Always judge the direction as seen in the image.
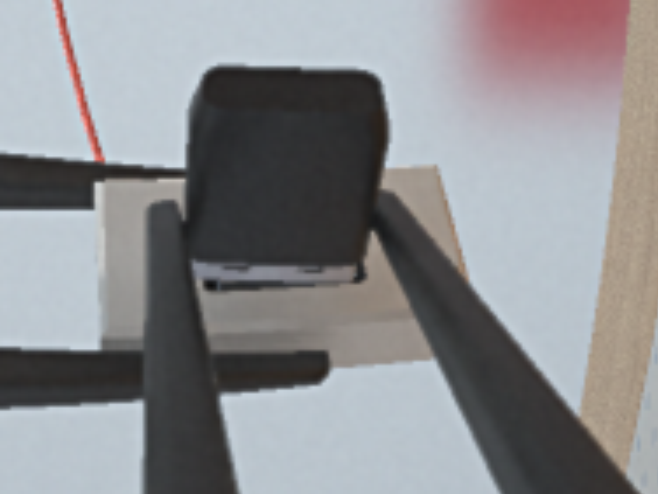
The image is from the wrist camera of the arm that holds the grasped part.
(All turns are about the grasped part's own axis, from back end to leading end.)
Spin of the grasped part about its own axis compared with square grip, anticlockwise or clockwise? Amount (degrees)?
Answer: 6.3 degrees clockwise
